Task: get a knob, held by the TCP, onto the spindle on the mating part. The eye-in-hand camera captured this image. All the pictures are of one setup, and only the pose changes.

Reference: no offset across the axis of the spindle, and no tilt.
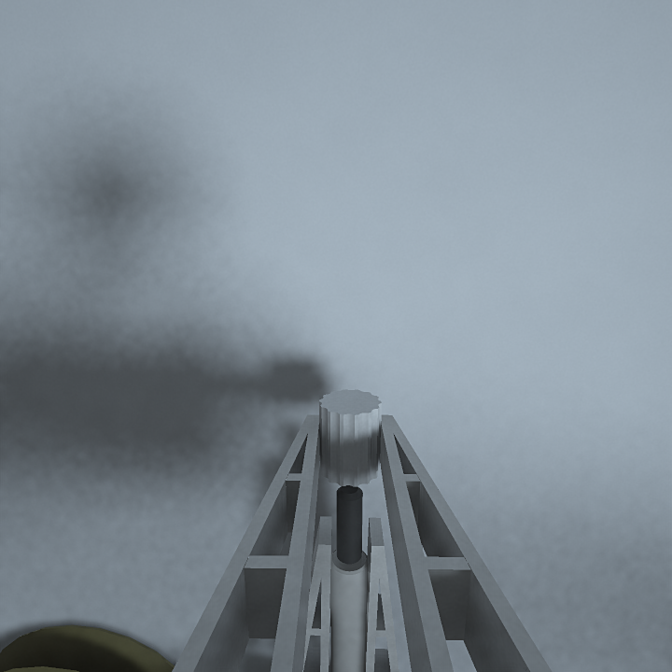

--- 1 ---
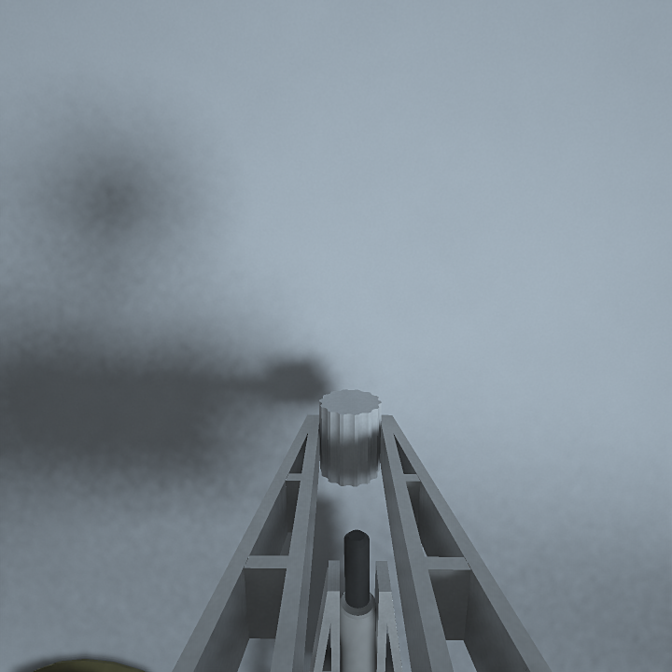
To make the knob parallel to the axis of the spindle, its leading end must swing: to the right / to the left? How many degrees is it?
Right, 1°
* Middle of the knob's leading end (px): (349, 469)
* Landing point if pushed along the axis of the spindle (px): (350, 535)

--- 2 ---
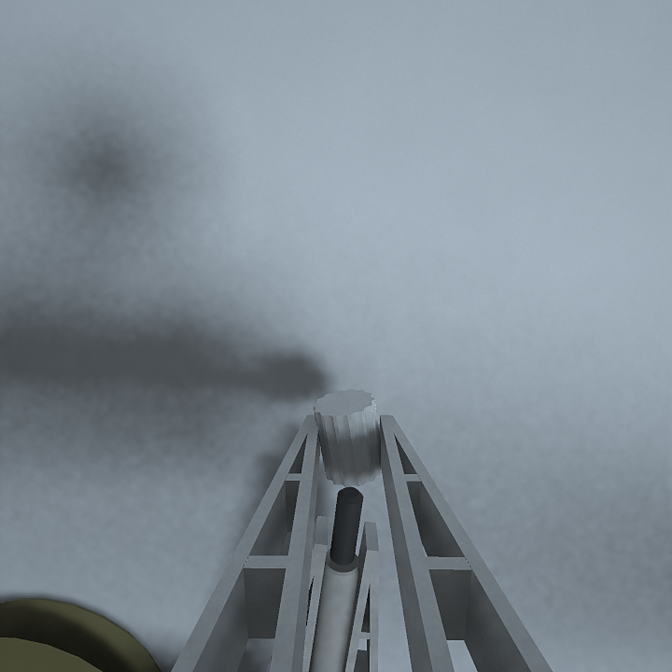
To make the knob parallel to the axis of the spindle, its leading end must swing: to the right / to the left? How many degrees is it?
Left, 15°
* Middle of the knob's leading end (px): (354, 468)
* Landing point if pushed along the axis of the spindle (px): (350, 494)

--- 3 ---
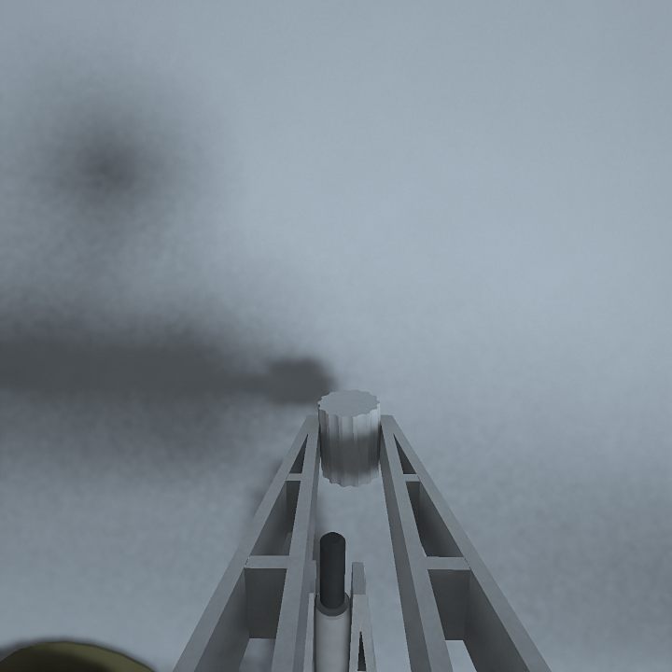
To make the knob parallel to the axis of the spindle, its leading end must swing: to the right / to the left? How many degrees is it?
Left, 3°
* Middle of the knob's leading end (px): (351, 468)
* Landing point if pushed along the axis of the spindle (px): (349, 531)

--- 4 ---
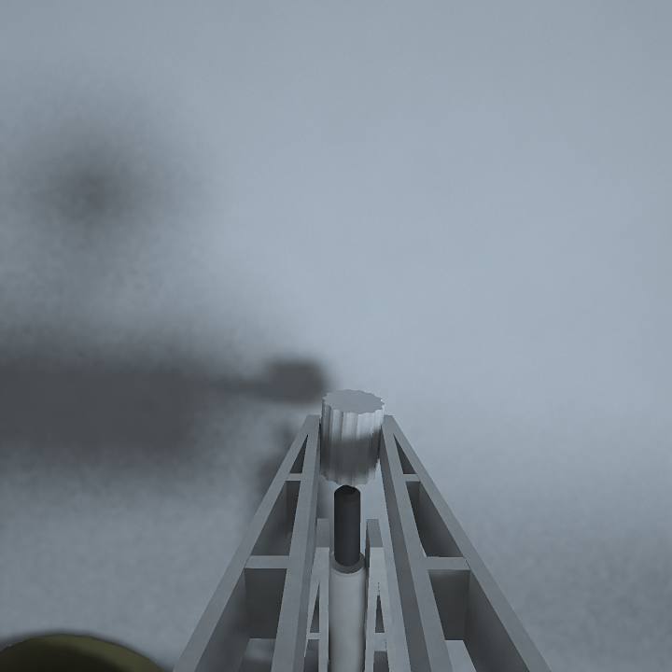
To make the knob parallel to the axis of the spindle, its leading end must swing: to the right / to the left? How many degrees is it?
Right, 4°
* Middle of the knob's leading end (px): (347, 469)
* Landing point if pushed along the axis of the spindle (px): (347, 486)
